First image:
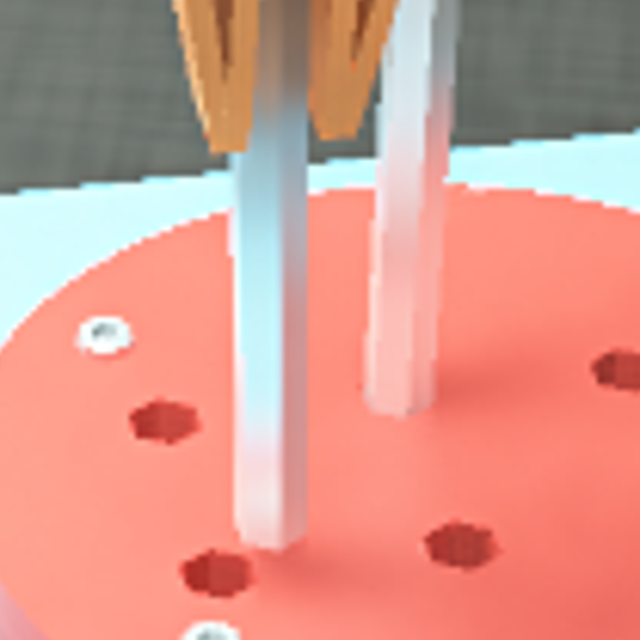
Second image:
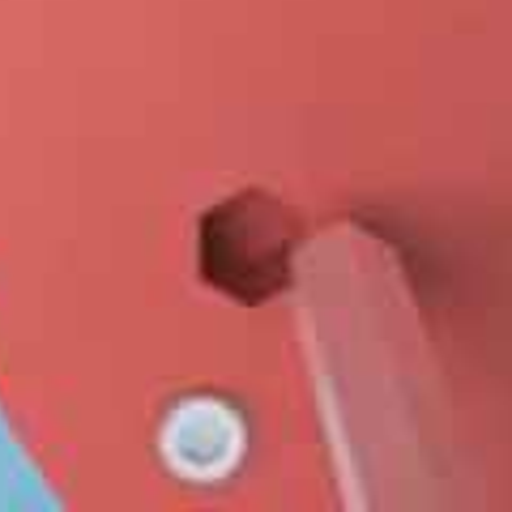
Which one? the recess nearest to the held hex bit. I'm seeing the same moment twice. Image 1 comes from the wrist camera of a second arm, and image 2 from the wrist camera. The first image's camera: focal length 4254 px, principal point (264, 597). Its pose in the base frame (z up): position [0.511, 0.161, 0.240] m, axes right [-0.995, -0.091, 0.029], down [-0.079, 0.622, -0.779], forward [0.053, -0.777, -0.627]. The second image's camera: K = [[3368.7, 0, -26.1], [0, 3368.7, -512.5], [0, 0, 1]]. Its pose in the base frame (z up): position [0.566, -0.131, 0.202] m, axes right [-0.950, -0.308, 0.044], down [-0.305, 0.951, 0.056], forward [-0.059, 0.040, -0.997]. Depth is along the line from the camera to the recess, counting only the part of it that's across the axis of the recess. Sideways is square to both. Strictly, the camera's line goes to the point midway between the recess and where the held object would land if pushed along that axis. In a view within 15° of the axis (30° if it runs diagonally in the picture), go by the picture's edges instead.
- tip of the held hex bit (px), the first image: (270, 530)
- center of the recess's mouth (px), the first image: (218, 574)
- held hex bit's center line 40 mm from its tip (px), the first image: (269, 103)
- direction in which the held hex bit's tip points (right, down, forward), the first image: [0.00, 0.74, 0.67]
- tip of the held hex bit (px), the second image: (342, 274)
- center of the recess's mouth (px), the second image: (252, 246)
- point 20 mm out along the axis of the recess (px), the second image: (310, 374)
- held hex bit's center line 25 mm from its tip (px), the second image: (407, 478)
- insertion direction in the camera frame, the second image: [-0.04, -0.06, 1.00]
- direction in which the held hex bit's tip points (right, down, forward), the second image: [0.00, -0.11, 0.99]
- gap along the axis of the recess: 4.0 mm
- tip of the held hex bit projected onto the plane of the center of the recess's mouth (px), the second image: (330, 251)
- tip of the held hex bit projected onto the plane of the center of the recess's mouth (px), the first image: (269, 570)
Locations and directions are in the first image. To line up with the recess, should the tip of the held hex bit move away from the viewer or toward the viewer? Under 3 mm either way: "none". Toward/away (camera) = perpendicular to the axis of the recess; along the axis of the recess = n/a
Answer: none
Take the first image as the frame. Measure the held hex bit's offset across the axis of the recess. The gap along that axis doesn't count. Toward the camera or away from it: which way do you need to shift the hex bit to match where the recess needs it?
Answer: Toward
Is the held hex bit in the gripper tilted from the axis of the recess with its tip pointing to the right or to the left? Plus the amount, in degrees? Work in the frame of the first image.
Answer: right, 1.8°
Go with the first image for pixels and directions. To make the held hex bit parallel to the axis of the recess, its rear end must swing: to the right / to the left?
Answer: right
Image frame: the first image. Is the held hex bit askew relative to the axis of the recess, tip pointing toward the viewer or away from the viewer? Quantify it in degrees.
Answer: away, 3.4°
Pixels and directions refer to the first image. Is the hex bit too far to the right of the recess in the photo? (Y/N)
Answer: Y
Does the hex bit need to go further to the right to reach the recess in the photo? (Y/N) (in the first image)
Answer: N
